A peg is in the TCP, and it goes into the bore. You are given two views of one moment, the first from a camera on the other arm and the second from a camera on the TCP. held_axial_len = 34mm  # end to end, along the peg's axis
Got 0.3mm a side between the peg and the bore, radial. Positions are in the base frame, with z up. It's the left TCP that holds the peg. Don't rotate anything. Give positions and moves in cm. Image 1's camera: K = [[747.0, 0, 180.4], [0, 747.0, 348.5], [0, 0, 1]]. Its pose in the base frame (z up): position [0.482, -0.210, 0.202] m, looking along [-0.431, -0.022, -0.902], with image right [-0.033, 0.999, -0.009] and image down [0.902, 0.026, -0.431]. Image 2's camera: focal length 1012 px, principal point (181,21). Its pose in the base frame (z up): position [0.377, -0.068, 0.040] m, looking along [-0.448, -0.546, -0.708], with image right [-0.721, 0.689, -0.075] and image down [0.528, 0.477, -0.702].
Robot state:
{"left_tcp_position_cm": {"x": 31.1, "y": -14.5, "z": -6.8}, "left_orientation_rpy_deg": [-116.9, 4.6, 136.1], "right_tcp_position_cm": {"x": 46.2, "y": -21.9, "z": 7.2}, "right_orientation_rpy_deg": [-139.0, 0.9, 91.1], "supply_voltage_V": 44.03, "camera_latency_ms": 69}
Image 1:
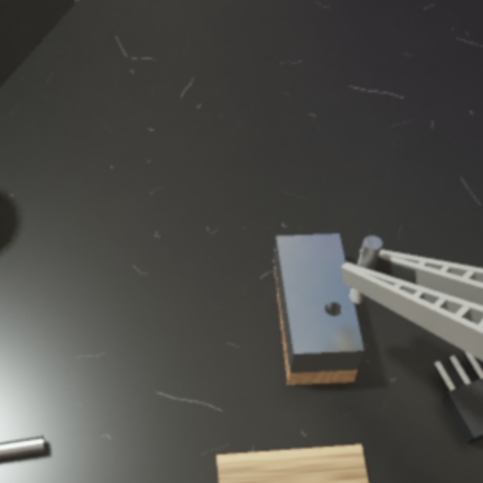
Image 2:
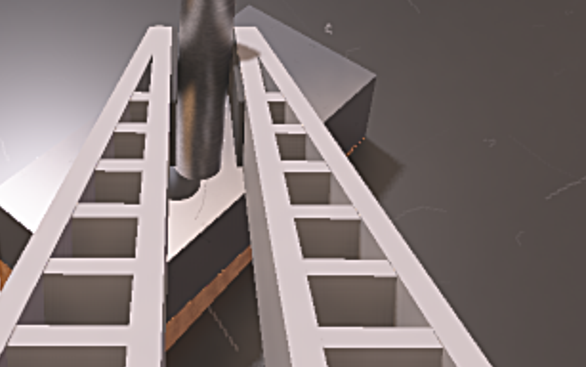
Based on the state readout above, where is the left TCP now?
{"x": 31.1, "y": -14.5, "z": -6.8}
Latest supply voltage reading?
44.03 V
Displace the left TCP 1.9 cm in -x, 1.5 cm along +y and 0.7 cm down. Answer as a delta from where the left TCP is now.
{"x": -1.9, "y": 1.5, "z": -0.7}
